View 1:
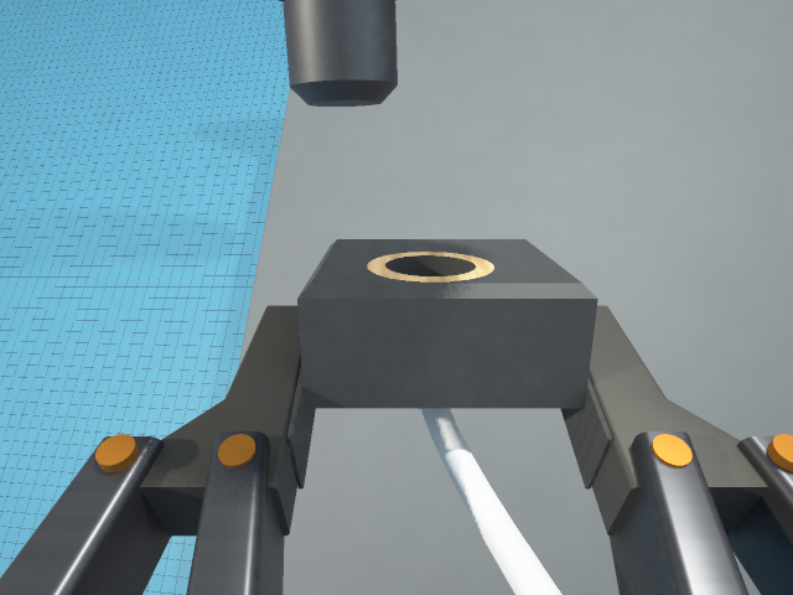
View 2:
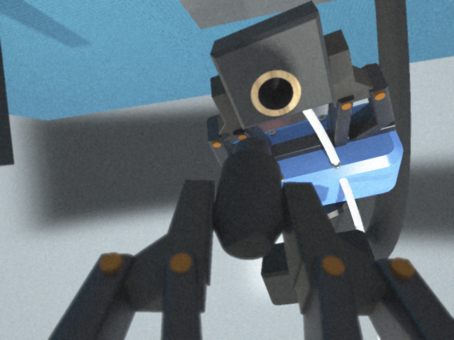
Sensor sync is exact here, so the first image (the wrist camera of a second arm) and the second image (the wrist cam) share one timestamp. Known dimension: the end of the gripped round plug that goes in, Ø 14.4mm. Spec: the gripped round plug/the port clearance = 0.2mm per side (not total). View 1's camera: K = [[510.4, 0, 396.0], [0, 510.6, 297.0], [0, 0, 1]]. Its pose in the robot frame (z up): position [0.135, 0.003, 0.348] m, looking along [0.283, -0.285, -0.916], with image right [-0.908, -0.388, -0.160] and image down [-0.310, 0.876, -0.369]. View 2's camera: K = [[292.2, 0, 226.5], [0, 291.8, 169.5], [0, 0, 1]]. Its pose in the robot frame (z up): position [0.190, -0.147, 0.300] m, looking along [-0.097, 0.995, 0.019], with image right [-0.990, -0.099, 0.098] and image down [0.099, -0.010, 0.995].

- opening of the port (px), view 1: [430, 265]
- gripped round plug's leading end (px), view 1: [345, 103]
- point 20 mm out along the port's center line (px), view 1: [432, 136]
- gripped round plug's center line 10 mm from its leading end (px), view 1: [340, 21]
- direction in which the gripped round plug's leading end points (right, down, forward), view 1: [0.03, 0.96, 0.28]
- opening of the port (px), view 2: [275, 94]
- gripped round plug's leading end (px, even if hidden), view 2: [252, 149]
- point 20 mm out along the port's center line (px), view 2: [278, 119]
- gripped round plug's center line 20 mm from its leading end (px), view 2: [249, 185]
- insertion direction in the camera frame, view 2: [0.08, -0.65, 0.76]
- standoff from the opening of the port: 24.2 mm
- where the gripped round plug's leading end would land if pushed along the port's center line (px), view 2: [252, 117]
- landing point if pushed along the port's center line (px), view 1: [350, 276]
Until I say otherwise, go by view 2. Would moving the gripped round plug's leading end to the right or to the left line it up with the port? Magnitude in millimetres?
10.1 mm right
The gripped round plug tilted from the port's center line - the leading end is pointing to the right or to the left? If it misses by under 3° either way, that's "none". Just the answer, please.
none
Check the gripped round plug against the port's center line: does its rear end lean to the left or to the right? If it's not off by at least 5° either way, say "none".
none
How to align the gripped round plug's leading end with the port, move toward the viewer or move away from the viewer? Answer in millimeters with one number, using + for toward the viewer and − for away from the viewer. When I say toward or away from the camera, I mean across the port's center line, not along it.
10.2
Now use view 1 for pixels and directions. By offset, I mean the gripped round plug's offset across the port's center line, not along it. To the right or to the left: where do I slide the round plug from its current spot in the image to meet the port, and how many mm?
To the right, 12.5 mm
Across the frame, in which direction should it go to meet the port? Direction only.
right
